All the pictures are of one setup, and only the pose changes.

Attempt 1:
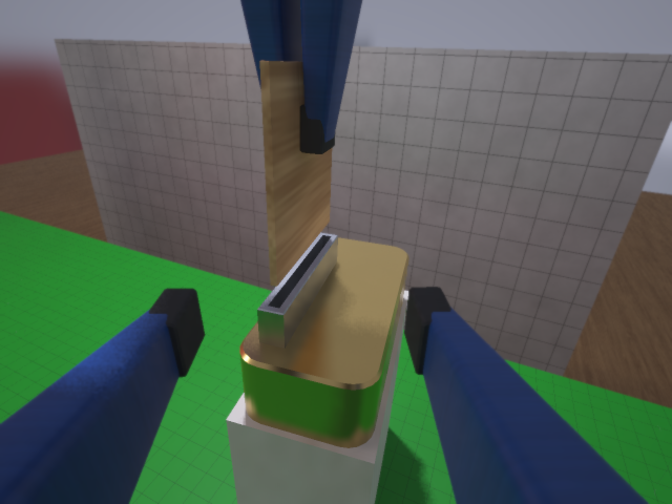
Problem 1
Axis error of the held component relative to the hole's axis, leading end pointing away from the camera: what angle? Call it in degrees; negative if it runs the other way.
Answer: 0
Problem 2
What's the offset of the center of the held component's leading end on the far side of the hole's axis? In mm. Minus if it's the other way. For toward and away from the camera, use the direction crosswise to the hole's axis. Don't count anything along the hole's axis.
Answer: 0.0
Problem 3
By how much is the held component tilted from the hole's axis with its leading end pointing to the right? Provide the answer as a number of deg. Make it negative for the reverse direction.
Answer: 0
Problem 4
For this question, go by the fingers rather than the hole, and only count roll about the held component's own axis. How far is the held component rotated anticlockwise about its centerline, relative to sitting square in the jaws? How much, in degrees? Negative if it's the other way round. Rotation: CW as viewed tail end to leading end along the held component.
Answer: 0
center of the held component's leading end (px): (305, 248)
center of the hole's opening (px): (305, 265)
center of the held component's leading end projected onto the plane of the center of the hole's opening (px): (305, 265)

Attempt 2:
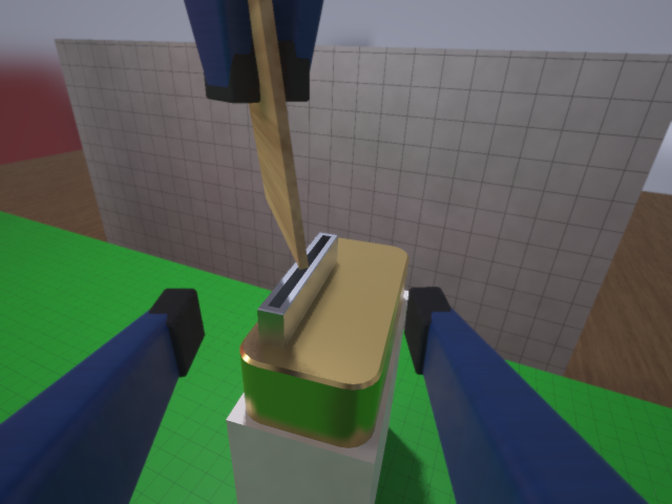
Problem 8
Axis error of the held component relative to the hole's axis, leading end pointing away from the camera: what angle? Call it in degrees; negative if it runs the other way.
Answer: 1
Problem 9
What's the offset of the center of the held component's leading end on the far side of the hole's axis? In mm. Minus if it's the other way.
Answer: -16.9
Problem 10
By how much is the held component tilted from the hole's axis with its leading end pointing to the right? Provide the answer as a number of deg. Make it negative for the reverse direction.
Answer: 7
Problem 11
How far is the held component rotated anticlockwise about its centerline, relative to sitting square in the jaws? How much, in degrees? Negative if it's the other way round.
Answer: -26
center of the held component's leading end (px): (283, 226)
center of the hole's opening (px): (305, 265)
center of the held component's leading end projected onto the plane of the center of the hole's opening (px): (284, 288)

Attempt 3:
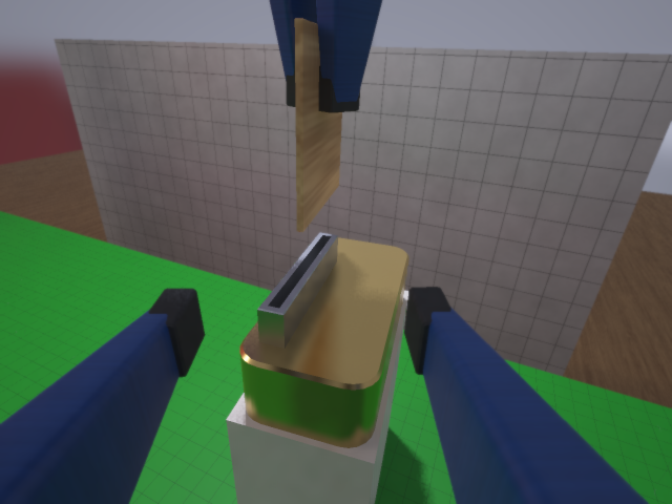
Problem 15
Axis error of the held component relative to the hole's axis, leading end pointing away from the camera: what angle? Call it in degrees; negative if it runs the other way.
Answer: 0
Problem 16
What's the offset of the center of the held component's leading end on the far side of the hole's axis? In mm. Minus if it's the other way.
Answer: 19.1
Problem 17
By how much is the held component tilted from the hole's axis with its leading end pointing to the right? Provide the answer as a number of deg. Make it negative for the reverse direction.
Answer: 0
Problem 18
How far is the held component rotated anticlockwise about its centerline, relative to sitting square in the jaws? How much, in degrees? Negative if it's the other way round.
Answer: 31
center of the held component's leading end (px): (321, 205)
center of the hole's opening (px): (305, 265)
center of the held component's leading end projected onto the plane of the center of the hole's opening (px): (320, 244)

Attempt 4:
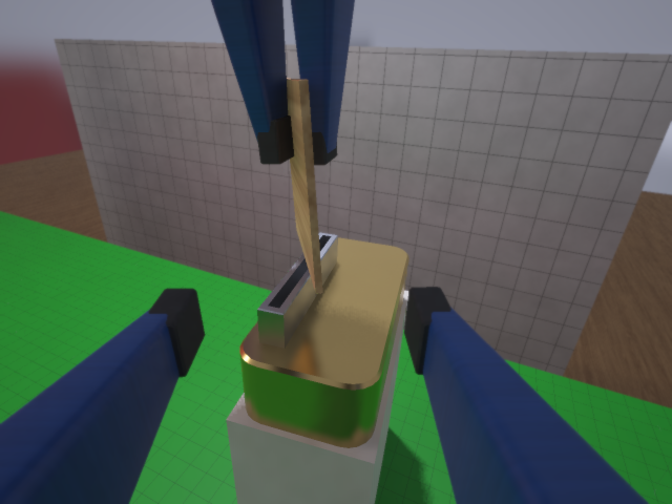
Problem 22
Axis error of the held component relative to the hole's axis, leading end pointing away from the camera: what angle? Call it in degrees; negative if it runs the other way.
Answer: -2
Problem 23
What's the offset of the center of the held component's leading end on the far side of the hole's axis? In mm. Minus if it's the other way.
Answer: 2.6
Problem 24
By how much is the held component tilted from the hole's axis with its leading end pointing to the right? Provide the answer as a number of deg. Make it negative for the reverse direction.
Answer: 5
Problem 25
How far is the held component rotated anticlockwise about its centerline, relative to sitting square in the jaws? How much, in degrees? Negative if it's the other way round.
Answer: 28
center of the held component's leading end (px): (307, 256)
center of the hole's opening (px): (305, 265)
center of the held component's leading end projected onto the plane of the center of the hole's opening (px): (307, 262)
